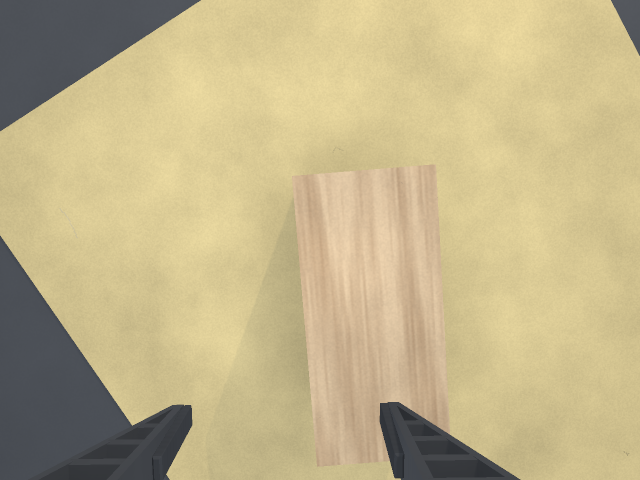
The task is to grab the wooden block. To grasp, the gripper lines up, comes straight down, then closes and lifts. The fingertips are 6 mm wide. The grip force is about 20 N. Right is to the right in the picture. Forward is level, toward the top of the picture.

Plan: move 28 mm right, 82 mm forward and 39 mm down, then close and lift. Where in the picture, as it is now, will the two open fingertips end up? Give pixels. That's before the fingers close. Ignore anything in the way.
(293, 140) and (446, 138)

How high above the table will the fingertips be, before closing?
27 mm

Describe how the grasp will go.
The fingers miss it, and close on air.

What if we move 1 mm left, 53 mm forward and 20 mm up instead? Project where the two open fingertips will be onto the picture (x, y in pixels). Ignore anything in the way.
(157, 240) and (390, 238)

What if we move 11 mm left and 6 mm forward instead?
(154, 395) and (342, 393)

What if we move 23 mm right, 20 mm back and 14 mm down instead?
(277, 451) and (444, 449)
